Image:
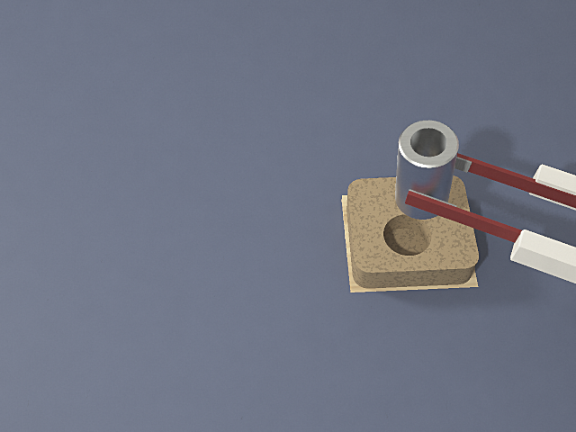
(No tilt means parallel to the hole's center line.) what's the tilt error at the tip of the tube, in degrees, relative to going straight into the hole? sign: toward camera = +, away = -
-2°

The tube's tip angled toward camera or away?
away

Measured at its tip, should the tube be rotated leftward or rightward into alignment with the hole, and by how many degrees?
Leftward, 3°

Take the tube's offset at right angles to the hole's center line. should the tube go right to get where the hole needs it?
no

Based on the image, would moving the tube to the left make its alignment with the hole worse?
No

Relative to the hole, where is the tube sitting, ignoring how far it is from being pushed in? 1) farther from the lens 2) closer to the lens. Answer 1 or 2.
2
